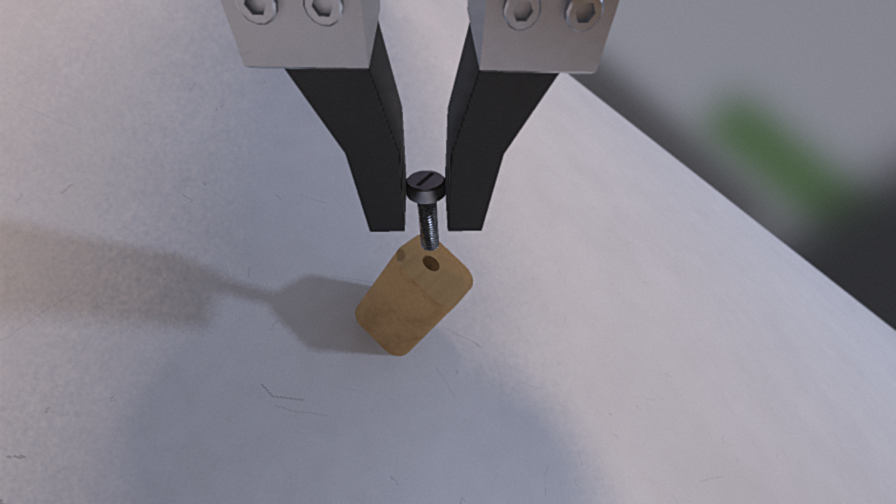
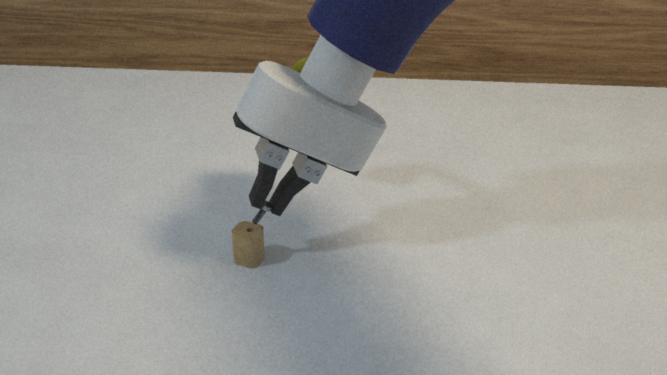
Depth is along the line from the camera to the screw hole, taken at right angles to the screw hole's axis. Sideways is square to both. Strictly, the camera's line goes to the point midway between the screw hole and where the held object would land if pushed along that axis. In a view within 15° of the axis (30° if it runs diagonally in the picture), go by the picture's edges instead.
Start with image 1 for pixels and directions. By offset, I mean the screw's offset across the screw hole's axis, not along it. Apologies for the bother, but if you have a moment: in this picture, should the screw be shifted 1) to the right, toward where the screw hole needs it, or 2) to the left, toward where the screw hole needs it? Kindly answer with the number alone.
1
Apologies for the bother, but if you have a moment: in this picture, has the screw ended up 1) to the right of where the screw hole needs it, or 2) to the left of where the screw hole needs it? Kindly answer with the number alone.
2
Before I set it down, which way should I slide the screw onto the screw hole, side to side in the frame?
Right
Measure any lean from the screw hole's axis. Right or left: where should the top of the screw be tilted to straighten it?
right
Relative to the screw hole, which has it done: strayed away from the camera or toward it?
toward
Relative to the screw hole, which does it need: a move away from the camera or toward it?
away
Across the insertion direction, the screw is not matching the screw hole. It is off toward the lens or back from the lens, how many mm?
Toward the lens, 2.1 mm.
